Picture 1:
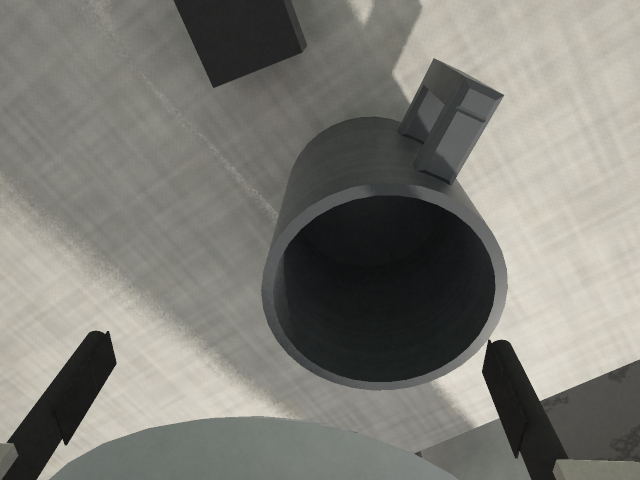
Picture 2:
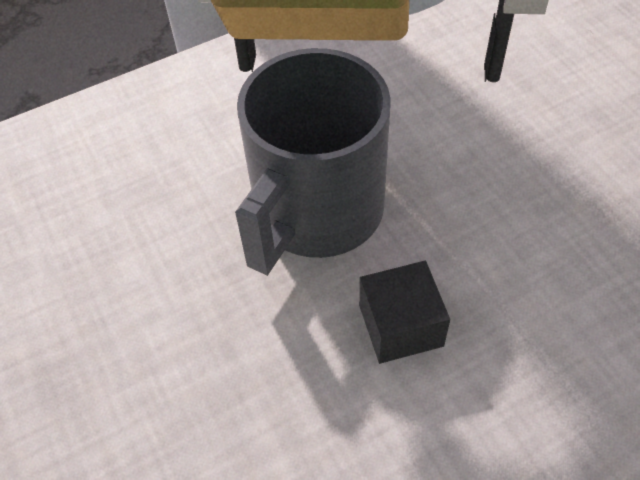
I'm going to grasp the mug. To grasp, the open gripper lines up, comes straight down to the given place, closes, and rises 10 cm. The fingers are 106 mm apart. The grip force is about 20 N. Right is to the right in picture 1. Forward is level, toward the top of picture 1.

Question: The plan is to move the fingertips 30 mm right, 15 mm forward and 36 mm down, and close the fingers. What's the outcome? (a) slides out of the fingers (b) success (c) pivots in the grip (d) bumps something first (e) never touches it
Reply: b
